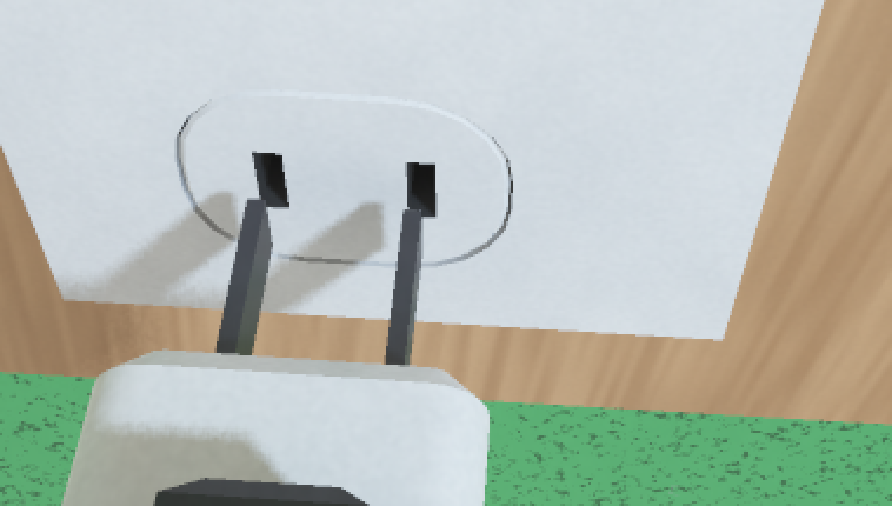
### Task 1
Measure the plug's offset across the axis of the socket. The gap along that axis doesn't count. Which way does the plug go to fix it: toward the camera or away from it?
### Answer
Toward the camera, 0.8 mm.
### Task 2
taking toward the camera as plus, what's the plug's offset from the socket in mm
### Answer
-0.8 mm
